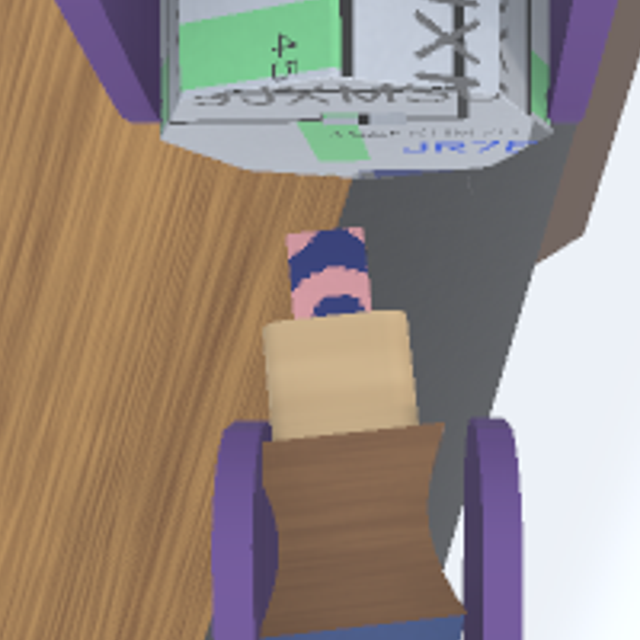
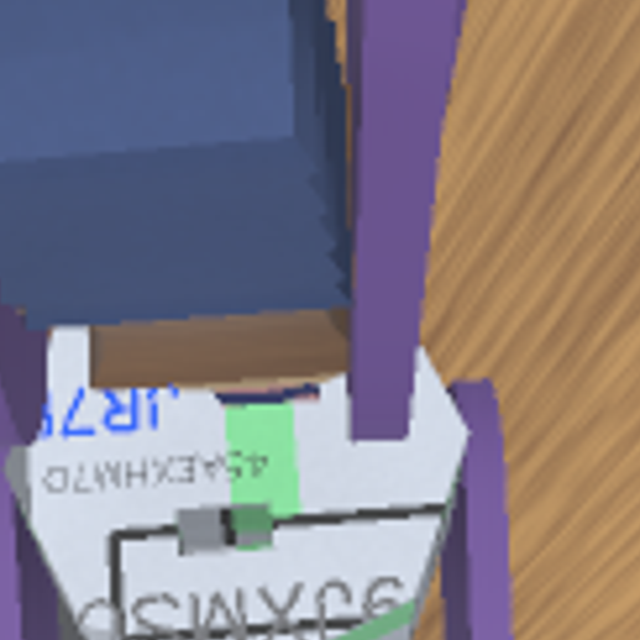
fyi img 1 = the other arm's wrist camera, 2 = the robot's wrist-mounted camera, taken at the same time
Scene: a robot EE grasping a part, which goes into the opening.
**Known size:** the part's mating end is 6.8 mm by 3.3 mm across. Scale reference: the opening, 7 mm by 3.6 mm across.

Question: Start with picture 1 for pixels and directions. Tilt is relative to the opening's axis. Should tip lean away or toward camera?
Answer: toward
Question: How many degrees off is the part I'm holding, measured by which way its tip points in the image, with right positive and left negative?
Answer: -5°
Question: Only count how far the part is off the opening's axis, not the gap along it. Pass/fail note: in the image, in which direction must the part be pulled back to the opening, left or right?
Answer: Right
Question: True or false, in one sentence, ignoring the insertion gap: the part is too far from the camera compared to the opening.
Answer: True, it is too far from the camera.
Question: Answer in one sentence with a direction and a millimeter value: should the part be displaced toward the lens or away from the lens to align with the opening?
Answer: It should be displaced 7 mm toward the lens.
